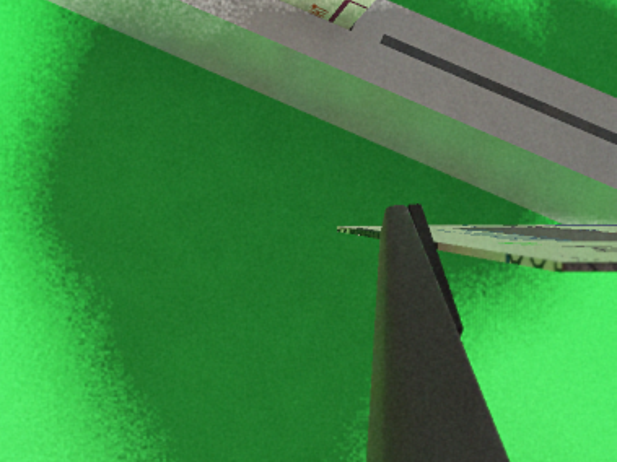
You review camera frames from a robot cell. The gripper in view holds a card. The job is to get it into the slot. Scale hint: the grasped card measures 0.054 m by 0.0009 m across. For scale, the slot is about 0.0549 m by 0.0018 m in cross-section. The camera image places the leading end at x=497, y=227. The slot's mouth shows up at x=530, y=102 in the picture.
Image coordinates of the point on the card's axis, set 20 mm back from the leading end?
x=548, y=232
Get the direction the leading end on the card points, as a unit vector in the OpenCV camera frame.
[0.02, -0.03, 1.00]
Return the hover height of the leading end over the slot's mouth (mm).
2.0
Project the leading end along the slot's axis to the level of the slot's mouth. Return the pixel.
x=493, y=228
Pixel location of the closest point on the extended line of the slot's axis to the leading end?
x=535, y=100
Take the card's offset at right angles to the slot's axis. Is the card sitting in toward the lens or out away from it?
in
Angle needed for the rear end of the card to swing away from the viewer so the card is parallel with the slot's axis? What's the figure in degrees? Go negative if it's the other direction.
2
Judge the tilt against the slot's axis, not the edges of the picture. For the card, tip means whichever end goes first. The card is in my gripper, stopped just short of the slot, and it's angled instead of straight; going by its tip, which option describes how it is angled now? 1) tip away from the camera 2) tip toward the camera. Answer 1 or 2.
1
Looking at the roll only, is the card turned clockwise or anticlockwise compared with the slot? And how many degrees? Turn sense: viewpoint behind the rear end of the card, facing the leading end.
24° anticlockwise
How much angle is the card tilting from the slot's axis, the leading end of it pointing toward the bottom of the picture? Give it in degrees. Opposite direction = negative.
-5
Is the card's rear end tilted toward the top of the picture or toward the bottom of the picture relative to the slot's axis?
Down
